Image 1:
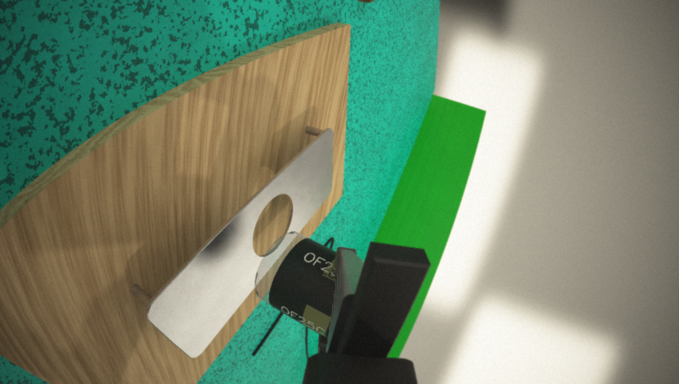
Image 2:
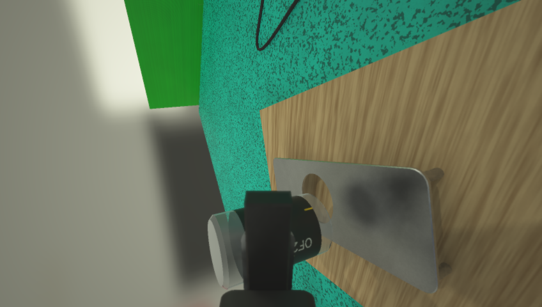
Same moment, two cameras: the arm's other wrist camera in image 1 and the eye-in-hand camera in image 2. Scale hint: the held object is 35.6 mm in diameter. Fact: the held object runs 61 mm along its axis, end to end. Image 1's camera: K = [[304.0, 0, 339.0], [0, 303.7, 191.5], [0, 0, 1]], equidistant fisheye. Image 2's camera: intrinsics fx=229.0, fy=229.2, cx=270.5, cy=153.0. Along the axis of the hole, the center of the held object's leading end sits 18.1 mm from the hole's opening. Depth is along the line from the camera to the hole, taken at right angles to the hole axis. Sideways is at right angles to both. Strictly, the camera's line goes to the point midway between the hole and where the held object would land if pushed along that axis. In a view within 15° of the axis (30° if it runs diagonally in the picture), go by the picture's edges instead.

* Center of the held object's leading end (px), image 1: (275, 263)
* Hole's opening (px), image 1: (274, 226)
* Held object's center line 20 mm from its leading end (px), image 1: (312, 284)
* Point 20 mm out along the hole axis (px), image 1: (305, 240)
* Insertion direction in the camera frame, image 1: [-0.89, -0.33, 0.32]
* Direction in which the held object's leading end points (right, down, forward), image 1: [-0.87, -0.38, 0.30]
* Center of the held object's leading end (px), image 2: (315, 221)
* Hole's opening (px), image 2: (316, 198)
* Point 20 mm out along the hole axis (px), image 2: (292, 205)
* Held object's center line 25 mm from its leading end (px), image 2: (279, 232)
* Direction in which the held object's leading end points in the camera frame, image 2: [0.90, -0.11, 0.43]
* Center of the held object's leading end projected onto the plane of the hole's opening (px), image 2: (338, 213)
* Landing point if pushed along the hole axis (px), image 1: (246, 247)
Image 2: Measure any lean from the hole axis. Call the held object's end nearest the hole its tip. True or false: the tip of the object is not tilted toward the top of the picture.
True
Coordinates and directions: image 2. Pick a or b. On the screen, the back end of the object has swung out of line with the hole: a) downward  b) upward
b
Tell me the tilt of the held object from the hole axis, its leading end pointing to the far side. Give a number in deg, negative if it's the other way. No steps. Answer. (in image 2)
2
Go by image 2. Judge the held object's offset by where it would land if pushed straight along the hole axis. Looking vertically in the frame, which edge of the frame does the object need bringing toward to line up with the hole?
The top edge
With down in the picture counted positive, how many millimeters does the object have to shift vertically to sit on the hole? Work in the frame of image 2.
-14 mm
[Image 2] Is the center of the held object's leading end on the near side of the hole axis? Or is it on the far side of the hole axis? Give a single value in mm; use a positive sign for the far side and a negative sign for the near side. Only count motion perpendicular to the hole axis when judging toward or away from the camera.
-19
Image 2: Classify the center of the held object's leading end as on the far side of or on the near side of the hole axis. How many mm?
19 mm to the near side
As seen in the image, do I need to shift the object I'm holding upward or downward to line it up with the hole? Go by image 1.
upward
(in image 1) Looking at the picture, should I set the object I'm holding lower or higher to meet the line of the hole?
higher
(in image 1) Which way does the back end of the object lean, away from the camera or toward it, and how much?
Away from the camera, 2 degrees.
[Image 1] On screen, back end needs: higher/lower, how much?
Higher, 3°
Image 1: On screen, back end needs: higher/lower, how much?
Higher, 3°
